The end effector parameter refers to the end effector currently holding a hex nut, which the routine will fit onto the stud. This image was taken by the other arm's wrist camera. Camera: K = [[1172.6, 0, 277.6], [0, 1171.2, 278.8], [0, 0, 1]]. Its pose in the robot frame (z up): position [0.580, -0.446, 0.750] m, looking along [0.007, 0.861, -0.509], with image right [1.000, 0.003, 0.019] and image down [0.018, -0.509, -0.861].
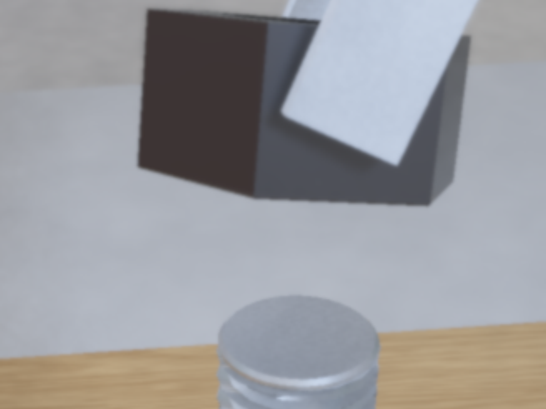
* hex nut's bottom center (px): (300, 176)
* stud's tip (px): (298, 335)
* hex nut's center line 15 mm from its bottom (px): (311, 64)
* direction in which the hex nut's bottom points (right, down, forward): [-0.09, 0.97, 0.24]
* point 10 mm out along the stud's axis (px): (300, 274)
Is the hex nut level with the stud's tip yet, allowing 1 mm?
no
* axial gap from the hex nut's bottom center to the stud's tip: 23.1 mm
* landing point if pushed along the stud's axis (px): (296, 320)
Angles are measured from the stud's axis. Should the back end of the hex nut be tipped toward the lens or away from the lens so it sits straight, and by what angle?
Toward the lens, 17°
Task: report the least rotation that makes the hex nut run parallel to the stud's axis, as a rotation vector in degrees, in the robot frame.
[17, -4, 0]
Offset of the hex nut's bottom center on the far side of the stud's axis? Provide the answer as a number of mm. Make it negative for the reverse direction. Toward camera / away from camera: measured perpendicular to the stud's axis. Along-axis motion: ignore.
3.7
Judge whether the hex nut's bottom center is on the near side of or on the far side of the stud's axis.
far side
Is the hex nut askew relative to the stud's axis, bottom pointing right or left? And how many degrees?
3° left
